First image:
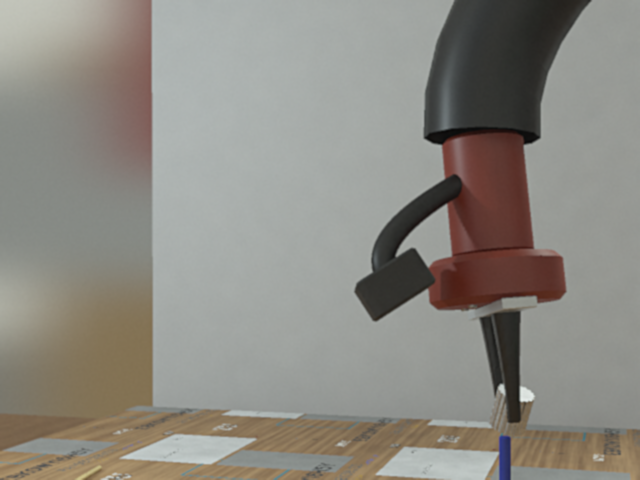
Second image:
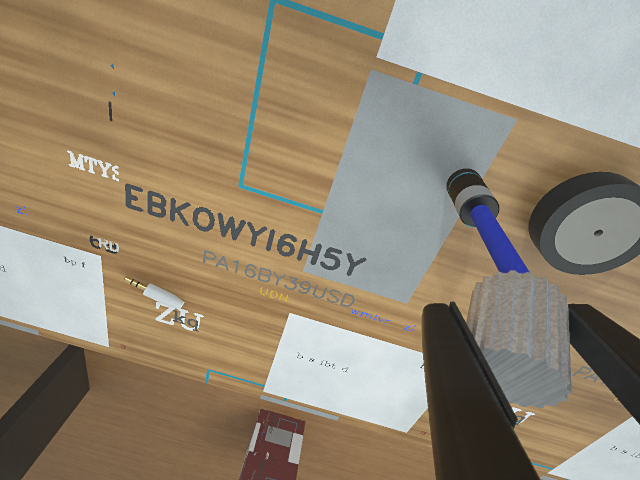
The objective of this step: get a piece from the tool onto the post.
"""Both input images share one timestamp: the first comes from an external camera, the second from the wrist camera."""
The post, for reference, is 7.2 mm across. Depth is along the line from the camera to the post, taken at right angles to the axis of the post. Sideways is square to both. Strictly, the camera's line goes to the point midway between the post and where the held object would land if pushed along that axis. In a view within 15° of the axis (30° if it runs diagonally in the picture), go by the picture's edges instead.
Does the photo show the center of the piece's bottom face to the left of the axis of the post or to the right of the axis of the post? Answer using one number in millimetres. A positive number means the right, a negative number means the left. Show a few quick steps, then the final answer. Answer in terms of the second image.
Leading end at x=517, y=300, post at x=520, y=284
Gap along the axis ≈ 6.4 mm
Pushed straight on, it lands at x=508, y=285
Its miss has a component of 11.0 px to the left
Scale that way ≈ 3.91 px/mm
Offset = 11.0 / 3.91 = 2.8 mm
Final answer: -2.8
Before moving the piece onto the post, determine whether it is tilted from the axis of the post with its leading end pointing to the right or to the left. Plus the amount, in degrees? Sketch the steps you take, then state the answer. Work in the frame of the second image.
Leading end at x=517, y=300
20 mm back along its center line: x=511, y=365
If it were straight, that would be at x=549, y=362
The difference has a component of 36.1 px to the left
At about 4.86 px/mm, that's 36.1 / 4.86 = 7.4 mm
Its rear end leans asin(7.4 / 20) = 22° that way, so its leading end points to the right
Final answer: Right, 22°
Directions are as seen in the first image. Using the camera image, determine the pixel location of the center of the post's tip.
x=504, y=436
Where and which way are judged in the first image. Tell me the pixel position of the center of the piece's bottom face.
x=506, y=426
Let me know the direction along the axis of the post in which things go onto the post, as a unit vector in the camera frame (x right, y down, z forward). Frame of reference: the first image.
[0.00, 1.00, -0.01]
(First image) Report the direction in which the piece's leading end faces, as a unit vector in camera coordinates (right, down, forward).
[-0.18, 0.93, 0.31]
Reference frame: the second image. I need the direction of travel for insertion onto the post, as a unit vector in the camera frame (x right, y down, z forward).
[0.12, -0.53, 0.84]
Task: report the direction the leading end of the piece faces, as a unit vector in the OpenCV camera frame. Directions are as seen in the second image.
[0.43, -0.63, 0.64]
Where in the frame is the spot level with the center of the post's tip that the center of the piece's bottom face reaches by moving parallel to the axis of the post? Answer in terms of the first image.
x=506, y=437
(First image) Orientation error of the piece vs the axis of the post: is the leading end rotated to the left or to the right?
Left
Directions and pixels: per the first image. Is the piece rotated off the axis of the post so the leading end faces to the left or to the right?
Left
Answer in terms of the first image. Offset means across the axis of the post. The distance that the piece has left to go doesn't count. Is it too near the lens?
Yes
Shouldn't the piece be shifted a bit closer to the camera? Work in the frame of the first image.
No
